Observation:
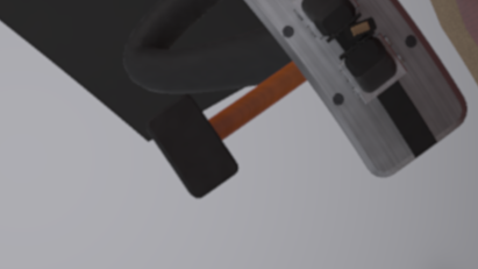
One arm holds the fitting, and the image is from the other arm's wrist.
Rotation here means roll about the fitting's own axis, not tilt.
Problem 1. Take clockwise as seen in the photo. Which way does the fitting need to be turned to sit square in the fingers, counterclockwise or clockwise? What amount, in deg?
17° counterclockwise
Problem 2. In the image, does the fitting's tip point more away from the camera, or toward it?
Toward
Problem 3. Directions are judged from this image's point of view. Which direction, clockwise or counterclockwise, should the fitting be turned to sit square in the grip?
Counterclockwise
